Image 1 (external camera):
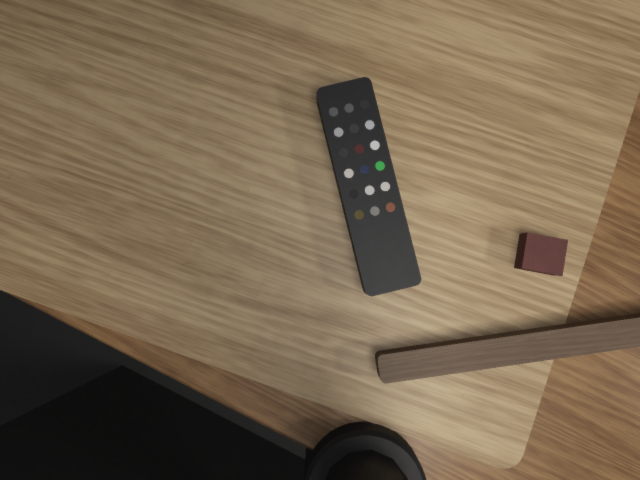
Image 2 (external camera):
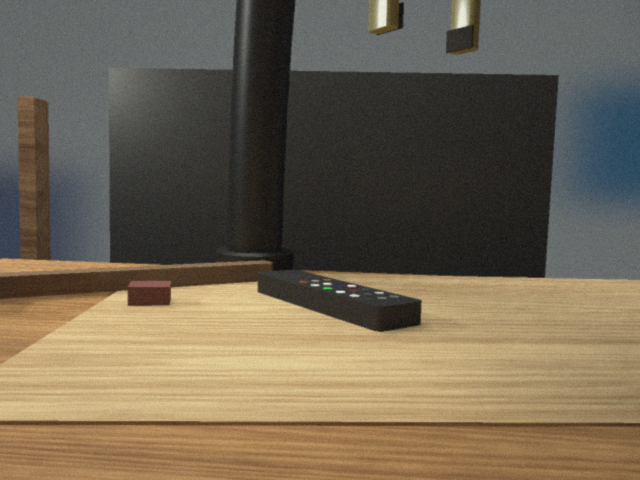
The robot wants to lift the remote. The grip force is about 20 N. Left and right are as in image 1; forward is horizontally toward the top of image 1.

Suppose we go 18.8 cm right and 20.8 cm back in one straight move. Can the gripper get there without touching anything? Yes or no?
Yes
